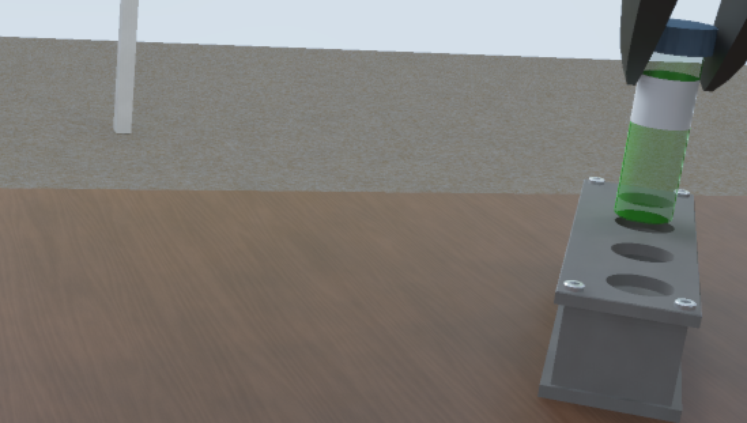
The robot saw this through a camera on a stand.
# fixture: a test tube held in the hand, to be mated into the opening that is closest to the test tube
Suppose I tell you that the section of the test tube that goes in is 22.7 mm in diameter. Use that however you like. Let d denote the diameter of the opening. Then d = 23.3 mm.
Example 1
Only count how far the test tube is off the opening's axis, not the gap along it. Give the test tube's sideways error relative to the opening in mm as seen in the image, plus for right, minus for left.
-1 mm
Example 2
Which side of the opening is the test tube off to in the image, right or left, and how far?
Left, 1 mm
